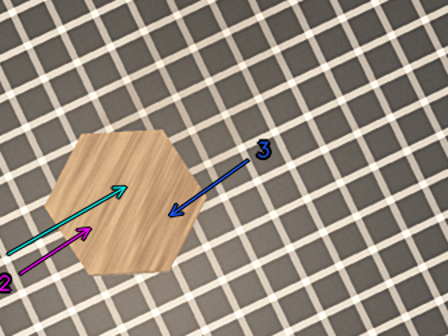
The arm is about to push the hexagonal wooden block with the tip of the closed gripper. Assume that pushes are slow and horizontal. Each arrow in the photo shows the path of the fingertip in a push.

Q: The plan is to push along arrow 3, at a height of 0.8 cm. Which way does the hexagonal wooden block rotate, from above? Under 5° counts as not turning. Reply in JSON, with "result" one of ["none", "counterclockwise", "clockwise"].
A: {"result": "clockwise"}
